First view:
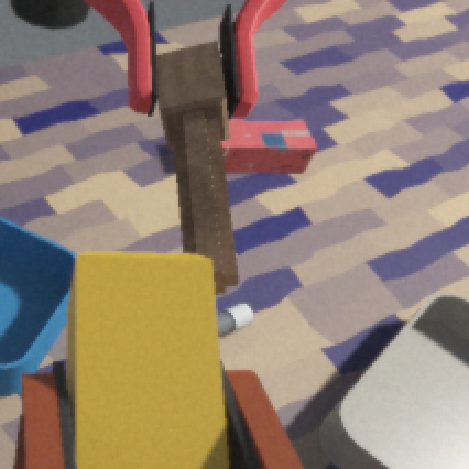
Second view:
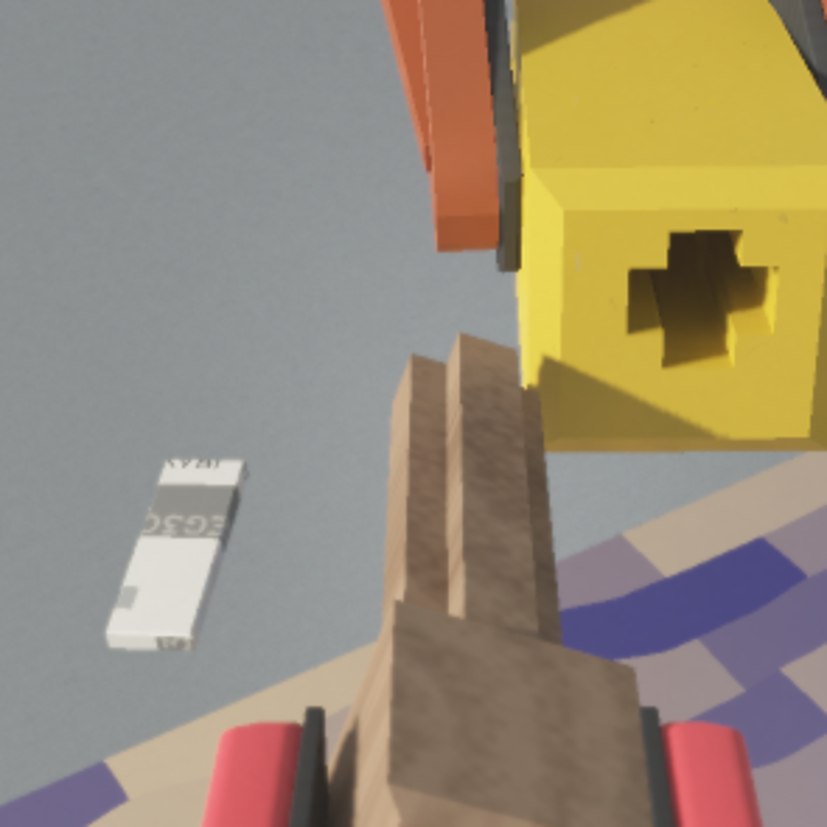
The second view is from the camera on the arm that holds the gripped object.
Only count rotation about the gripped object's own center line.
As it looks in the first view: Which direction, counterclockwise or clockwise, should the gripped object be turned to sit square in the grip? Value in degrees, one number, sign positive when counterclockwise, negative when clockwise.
-20
